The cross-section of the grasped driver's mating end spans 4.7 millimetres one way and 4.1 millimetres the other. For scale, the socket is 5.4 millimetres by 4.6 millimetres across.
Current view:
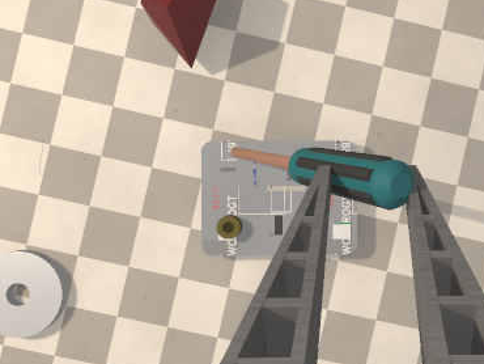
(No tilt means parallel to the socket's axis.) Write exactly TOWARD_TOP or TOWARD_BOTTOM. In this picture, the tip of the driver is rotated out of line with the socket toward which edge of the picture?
TOWARD_TOP
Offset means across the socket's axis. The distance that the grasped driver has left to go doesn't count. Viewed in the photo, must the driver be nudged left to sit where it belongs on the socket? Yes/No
Yes
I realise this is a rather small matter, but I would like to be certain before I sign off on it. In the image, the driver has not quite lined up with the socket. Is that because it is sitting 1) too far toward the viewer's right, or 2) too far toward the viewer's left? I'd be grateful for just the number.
1
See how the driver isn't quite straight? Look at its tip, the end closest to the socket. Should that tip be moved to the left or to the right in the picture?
Right
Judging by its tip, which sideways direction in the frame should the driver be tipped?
Right
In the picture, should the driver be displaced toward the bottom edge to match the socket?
Yes
